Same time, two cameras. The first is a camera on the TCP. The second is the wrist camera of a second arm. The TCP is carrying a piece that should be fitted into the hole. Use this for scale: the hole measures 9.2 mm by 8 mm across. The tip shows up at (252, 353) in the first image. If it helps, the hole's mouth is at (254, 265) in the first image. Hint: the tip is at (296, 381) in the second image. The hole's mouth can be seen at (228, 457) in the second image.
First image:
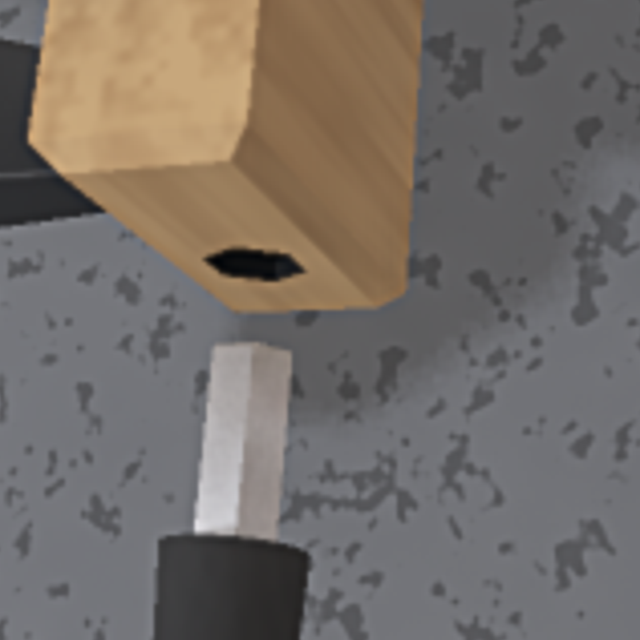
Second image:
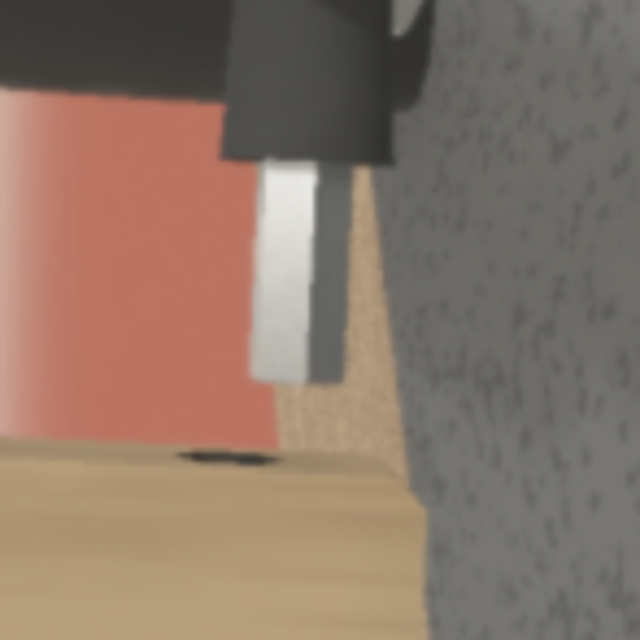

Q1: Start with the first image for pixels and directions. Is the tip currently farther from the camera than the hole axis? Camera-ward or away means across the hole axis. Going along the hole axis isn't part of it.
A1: yes
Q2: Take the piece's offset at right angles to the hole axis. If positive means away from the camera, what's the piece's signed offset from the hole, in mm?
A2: +5.2 mm
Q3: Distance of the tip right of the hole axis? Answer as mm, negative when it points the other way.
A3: 0.6
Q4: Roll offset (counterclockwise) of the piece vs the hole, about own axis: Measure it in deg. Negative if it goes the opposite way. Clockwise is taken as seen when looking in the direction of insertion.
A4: -23.0
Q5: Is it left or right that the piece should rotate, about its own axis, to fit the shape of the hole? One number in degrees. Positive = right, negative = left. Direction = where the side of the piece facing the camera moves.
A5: -23.0
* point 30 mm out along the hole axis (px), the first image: (220, 618)
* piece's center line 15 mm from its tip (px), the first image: (236, 523)
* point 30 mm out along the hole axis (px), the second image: (245, 81)
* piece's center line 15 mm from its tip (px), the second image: (305, 190)
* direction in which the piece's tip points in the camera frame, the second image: [-0.05, 1.00, -0.01]
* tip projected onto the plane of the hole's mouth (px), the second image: (292, 463)
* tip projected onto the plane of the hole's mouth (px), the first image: (259, 284)
